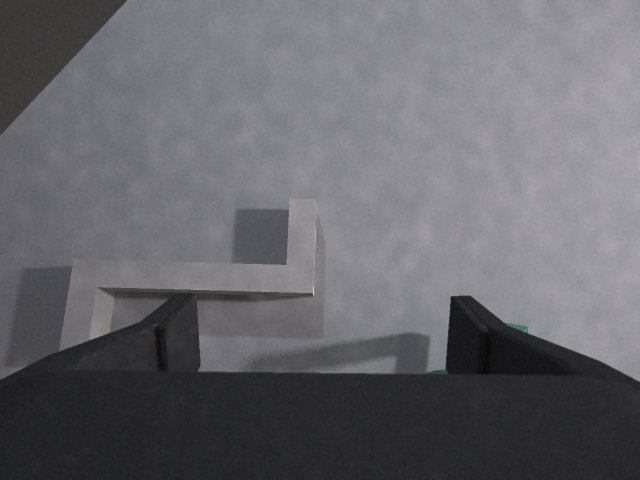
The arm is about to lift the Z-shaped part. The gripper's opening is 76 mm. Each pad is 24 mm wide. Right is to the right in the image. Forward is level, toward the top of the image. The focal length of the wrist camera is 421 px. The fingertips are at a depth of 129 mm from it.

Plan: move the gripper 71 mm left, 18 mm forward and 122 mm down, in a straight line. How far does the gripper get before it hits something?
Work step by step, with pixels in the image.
Path of the gripper's tip: (323, 331) to (205, 302)
Height above the table: 154 mm to 32 mm
Nothing is in the way.
Answer: All the way
